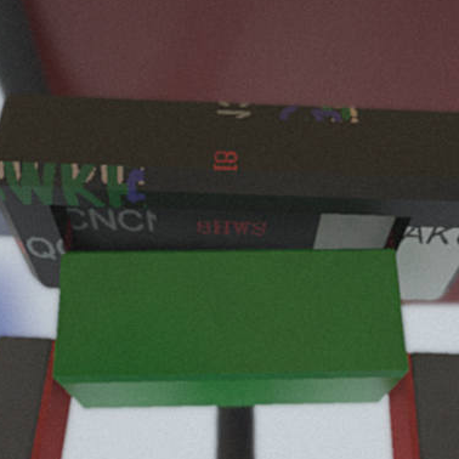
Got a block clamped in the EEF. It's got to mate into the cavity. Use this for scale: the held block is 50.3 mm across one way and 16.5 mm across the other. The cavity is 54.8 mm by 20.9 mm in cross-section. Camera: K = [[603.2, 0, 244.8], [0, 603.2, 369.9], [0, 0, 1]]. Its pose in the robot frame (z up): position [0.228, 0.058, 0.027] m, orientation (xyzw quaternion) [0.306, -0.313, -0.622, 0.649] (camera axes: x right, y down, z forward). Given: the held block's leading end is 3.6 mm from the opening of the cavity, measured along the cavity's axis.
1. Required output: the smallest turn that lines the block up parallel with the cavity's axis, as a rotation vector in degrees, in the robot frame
[-1, 9, 2]

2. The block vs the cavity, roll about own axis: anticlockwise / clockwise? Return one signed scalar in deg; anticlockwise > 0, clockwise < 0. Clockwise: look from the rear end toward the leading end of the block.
1

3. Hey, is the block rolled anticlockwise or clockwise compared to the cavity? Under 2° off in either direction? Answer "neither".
neither

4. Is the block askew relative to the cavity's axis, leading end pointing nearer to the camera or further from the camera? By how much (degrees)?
8° nearer

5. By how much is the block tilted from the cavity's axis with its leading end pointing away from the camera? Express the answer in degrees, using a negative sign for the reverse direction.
-8

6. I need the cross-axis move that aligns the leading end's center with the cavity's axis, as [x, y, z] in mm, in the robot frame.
[0.1, -0.1, -0.2]

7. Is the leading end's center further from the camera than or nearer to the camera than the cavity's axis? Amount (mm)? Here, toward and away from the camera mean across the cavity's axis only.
0.2 mm further

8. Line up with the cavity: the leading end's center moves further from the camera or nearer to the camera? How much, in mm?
0.2 mm nearer

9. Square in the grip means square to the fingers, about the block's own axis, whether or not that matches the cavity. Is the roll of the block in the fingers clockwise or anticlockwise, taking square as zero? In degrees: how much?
0°

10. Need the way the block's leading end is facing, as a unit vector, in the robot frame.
[-0.82, -0.01, -0.57]

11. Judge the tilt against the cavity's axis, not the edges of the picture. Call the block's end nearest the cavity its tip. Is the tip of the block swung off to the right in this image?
No.

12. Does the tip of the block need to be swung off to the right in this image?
Yes.

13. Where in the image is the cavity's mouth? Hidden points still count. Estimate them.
[230, 253]

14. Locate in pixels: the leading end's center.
[229, 272]

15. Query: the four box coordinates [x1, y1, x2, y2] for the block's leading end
[68, 248, 388, 293]

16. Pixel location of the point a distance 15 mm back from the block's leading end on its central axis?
[231, 358]

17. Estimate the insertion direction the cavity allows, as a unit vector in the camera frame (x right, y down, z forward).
[0.01, -0.90, 0.44]

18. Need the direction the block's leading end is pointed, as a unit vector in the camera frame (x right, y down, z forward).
[-0.03, -0.95, 0.30]

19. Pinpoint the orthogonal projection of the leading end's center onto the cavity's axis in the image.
[230, 271]

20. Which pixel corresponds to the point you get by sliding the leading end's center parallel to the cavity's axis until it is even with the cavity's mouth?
[230, 254]
